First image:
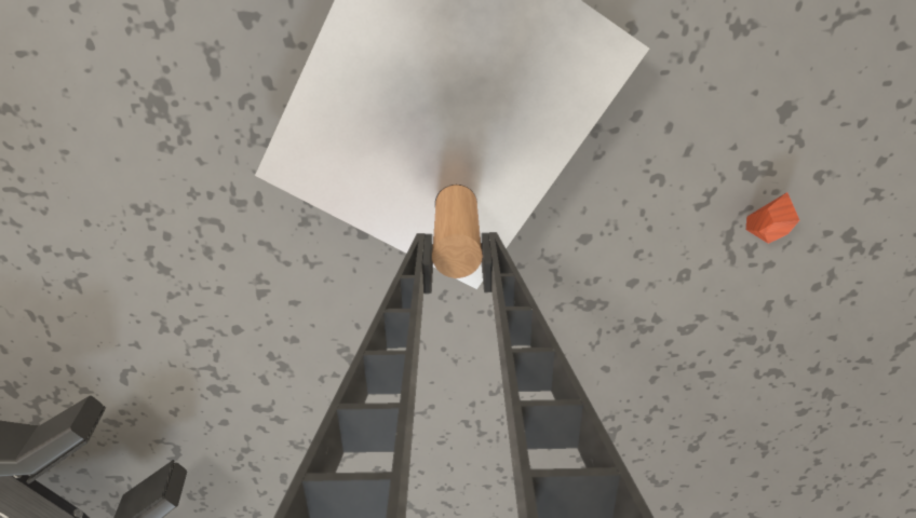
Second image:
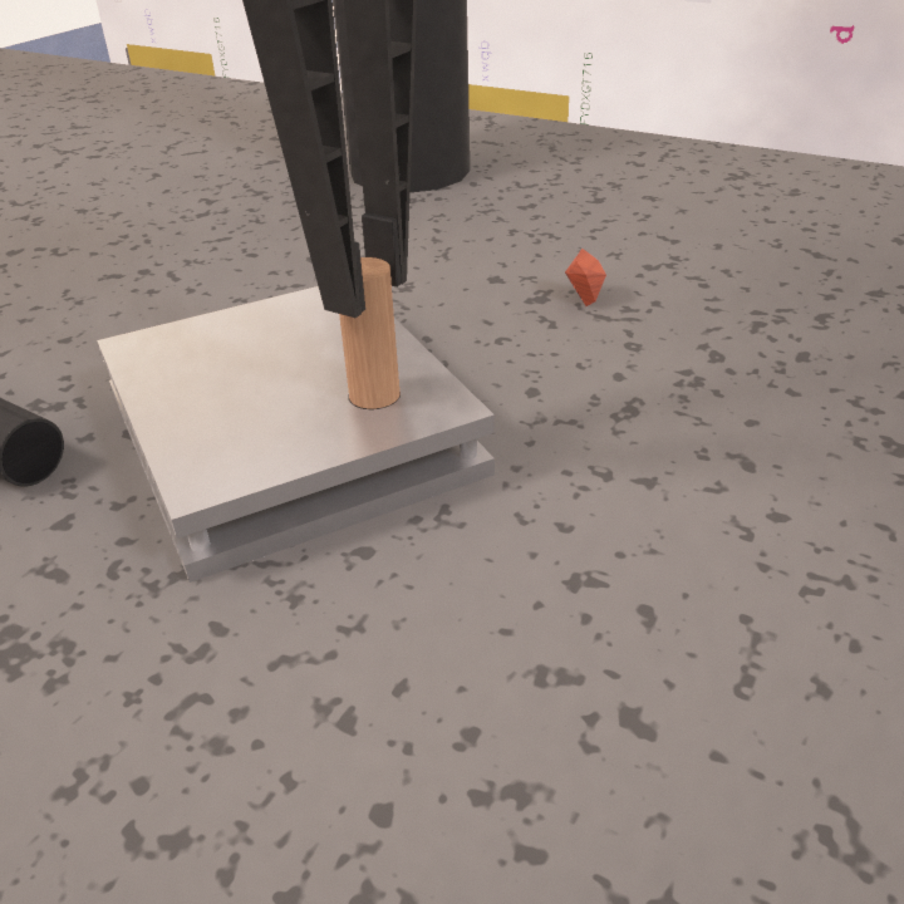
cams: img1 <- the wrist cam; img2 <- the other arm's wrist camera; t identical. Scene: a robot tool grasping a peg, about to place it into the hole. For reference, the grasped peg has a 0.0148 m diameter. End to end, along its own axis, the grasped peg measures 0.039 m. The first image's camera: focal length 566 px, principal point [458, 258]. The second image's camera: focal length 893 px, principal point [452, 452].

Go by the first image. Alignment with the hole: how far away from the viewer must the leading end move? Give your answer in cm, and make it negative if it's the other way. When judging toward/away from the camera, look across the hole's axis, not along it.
0.0

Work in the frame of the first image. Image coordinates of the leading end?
[456, 204]

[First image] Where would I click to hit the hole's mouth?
[456, 204]

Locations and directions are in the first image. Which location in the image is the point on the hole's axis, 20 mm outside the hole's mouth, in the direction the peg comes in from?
[456, 228]

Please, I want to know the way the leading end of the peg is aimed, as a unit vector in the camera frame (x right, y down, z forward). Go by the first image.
[-0.01, -0.47, 0.88]

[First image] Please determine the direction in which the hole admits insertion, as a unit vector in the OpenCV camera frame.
[-0.01, -0.47, 0.88]

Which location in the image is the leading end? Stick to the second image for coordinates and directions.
[374, 394]

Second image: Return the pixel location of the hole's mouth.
[374, 395]

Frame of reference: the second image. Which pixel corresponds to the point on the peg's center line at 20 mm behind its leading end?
[368, 333]

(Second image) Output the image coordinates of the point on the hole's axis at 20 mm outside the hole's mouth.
[368, 334]

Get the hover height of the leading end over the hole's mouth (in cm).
0.0

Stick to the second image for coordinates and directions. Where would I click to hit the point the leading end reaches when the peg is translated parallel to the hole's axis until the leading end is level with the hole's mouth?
[374, 394]

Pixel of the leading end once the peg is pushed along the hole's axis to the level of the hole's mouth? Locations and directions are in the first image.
[456, 204]
